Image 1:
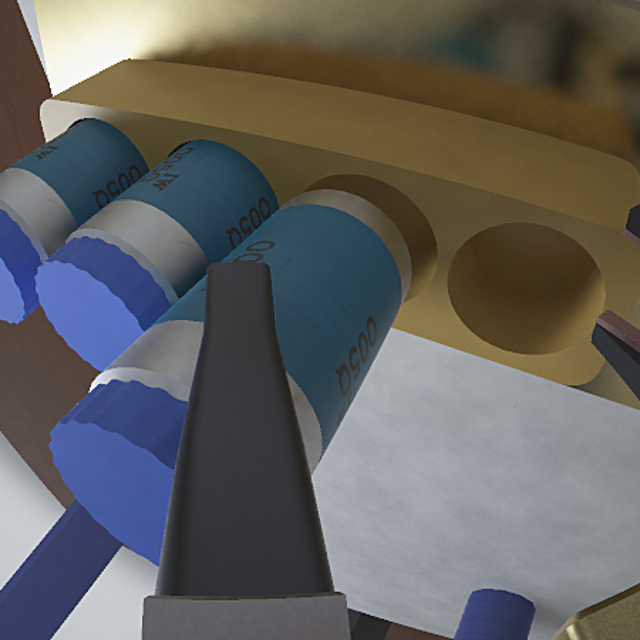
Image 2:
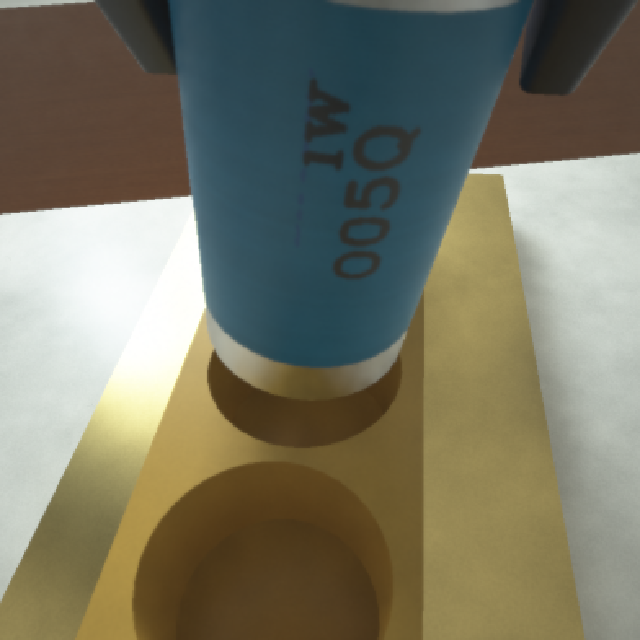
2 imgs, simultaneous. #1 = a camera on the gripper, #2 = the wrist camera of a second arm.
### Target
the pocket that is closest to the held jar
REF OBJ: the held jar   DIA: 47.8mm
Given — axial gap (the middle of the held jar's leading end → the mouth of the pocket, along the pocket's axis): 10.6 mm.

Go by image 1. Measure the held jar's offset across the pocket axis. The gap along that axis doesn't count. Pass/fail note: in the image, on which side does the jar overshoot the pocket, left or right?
Left
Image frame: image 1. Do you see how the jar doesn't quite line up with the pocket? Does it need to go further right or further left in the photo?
It needs to go further right.
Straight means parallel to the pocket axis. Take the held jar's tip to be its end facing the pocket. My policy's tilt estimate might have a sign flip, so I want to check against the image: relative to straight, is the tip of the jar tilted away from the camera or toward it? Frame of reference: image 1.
The tip is tilted away from the camera.
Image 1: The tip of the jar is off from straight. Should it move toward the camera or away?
toward
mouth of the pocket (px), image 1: (361, 244)
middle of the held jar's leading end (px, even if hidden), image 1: (338, 258)
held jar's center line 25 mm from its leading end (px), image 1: (307, 300)
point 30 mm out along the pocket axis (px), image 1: (325, 301)
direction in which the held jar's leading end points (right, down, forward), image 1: [0.47, -0.49, 0.74]
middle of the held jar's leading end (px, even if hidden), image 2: (305, 325)
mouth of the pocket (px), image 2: (304, 364)
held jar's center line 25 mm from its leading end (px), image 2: (316, 242)
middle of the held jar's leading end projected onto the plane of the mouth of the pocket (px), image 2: (307, 353)
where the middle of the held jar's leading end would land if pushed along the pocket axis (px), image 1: (351, 240)
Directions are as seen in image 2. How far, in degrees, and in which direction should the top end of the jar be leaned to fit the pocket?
7° to the left
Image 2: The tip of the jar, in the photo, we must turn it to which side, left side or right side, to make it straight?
right
